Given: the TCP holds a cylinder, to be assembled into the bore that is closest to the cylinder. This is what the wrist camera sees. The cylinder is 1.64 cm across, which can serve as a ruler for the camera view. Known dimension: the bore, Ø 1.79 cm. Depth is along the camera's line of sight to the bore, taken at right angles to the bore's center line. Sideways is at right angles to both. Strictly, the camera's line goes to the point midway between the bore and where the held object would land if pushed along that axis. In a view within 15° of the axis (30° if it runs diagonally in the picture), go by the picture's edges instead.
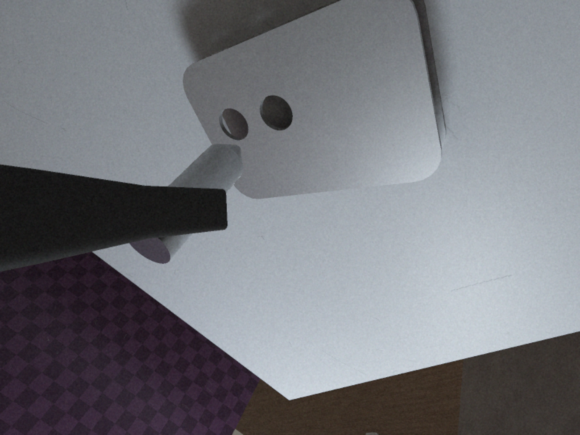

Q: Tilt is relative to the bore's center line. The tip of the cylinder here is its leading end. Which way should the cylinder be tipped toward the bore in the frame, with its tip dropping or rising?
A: dropping

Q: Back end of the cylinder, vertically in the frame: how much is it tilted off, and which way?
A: 3°, down

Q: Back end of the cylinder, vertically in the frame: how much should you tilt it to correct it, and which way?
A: 3°, up
